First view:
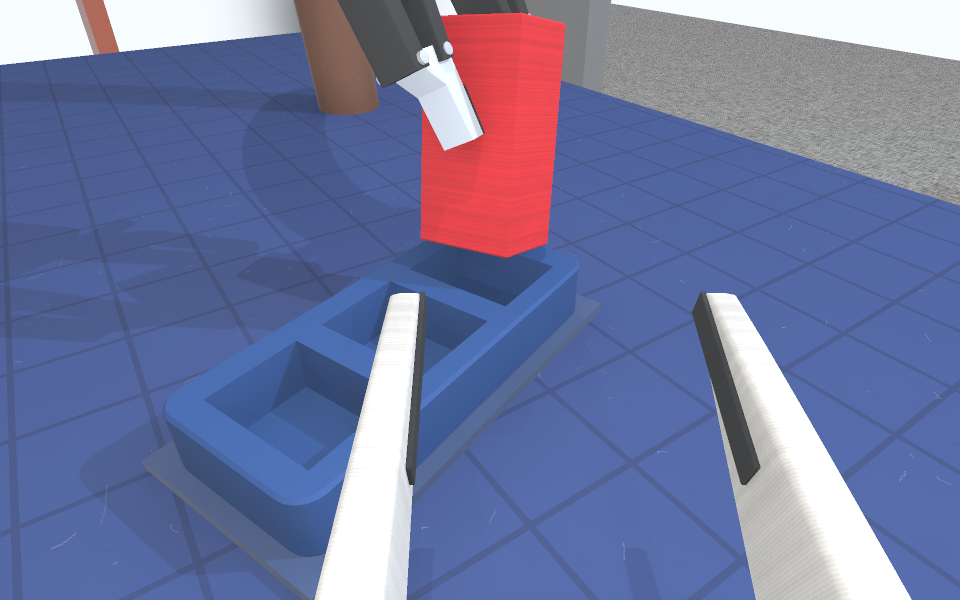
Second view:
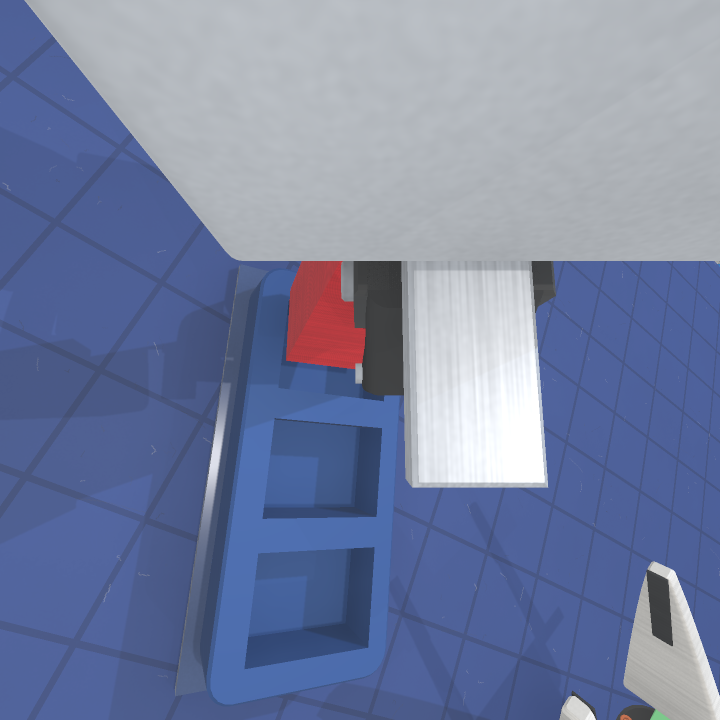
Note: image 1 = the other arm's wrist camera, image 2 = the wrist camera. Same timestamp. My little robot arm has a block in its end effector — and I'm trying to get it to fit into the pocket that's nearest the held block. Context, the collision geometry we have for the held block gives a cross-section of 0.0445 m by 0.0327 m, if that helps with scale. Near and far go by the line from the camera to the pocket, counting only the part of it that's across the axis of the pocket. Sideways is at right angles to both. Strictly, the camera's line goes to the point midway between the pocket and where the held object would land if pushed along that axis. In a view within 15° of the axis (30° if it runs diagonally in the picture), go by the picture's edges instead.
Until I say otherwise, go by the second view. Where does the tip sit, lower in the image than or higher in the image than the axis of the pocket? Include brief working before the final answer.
Tip at (340, 332), pocket at (338, 352)
Gap along the axis ≈ 8.4 mm
Pushed straight in, it lands at (332, 336)
Its miss has a component of 17.4 px up in the image
Scale that way ≈ 2.26 px/mm
Offset = 17.4 / 2.26 = 7.7 mm
Answer: higher

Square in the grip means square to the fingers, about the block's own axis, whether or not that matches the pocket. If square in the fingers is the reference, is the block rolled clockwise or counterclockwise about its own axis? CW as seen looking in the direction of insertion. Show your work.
Across its tip, its midline runs from (289, 324) to (386, 339)
Square in the fingers, that would run from (289, 328) to (386, 335)
So it's rolled about 5° clockwise
Answer: clockwise

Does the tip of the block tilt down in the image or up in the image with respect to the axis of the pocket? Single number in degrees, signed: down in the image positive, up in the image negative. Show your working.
Tip at (340, 332)
10 mm back along its center line: (348, 321)
If it were straight, that would be at (350, 327)
The difference has a component of 6.3 px up in the image
At about 2.49 px/mm, that's 6.3 / 2.49 = 2.5 mm
Its tail end leans asin(2.5 / 10) = 14° that way, so its tip points down in the image
Answer: 14
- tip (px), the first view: (484, 242)
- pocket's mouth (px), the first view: (481, 267)
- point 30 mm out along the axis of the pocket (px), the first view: (481, 203)
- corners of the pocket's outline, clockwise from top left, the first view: (409, 269), (461, 235), (553, 266), (505, 306)
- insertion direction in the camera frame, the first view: [0.00, 0.83, 0.55]
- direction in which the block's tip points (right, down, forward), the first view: [-0.04, 0.94, 0.33]
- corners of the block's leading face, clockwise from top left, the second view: (291, 291), (384, 308), (388, 372), (287, 359)
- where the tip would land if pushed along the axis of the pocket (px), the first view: (484, 259)
